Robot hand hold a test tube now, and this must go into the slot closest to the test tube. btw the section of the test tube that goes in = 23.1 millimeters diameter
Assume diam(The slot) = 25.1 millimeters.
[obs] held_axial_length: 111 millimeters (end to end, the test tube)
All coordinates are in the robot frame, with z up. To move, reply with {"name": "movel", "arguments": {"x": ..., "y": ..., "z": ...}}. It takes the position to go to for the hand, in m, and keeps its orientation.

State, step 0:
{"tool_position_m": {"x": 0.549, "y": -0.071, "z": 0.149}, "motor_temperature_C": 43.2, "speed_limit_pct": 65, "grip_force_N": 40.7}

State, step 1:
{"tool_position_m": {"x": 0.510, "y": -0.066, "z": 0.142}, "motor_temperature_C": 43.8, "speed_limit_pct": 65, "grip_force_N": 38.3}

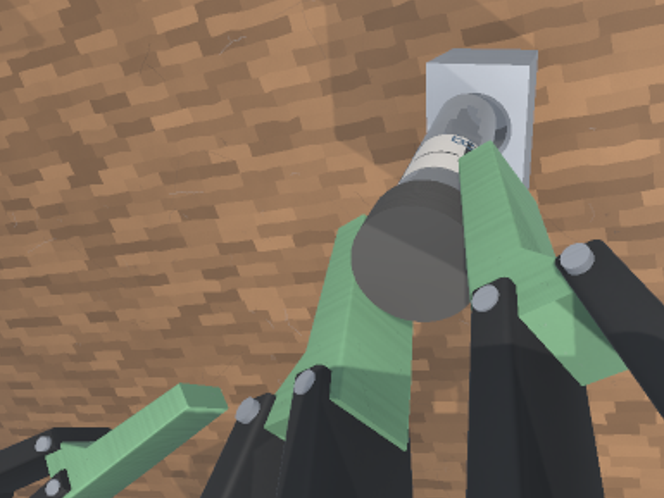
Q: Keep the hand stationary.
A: {"name": "movel", "arguments": {"x": 0.510, "y": -0.066, "z": 0.142}}
